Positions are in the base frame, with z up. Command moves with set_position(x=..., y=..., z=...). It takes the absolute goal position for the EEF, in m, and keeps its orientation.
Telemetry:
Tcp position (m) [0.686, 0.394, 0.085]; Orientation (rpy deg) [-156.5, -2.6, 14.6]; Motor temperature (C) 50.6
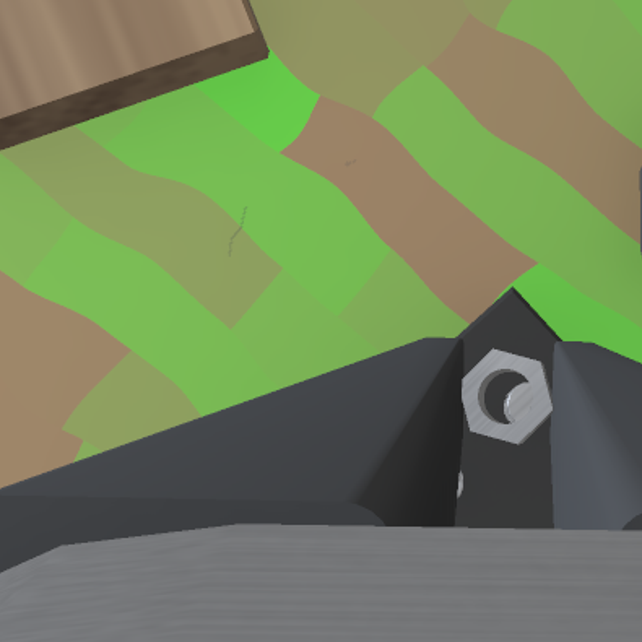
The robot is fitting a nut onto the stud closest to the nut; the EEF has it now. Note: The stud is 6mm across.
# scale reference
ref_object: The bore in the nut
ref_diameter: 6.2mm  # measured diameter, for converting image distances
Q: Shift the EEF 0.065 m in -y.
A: set_position(x=0.686, y=0.329, z=0.085)
